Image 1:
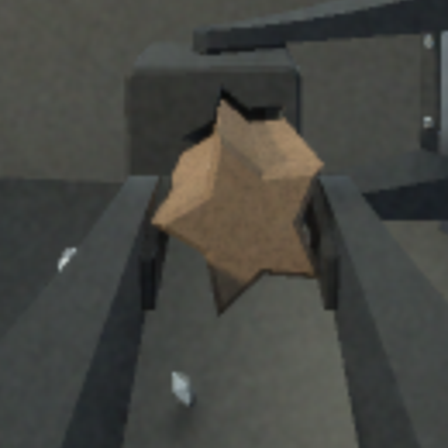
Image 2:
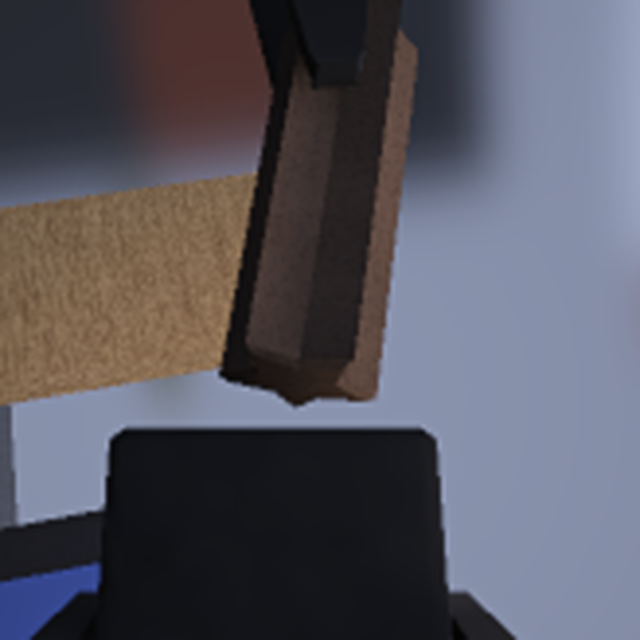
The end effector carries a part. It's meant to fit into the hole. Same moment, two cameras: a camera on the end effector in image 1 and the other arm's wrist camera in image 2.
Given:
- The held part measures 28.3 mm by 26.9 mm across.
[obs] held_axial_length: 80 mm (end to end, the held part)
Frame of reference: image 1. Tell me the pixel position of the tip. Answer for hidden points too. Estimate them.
x=239, y=152
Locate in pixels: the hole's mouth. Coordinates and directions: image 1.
x=239, y=138
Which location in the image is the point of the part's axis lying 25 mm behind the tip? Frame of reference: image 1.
x=241, y=167
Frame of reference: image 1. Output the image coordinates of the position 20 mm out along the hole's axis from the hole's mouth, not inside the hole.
x=239, y=159
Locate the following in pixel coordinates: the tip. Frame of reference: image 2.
x=296, y=384
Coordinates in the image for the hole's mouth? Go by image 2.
x=299, y=457
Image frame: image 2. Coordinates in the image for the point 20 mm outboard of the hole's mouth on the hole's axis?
x=297, y=347
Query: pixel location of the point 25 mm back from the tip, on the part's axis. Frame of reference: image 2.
x=316, y=257
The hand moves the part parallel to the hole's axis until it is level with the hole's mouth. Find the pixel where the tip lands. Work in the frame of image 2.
x=297, y=457
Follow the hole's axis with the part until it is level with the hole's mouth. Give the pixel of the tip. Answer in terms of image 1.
x=239, y=139
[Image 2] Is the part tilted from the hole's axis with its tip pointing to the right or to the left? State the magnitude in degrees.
9° left
